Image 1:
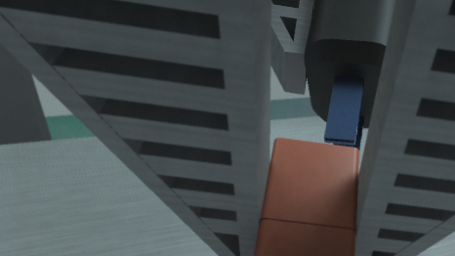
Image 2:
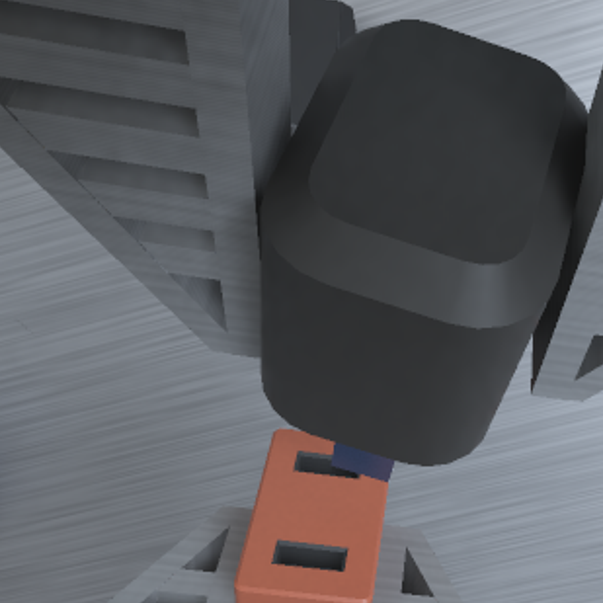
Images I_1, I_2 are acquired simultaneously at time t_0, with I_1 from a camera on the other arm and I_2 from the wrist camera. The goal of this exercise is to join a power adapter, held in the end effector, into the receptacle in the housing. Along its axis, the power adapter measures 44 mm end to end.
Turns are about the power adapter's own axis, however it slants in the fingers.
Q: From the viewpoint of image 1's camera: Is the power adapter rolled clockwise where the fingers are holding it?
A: No
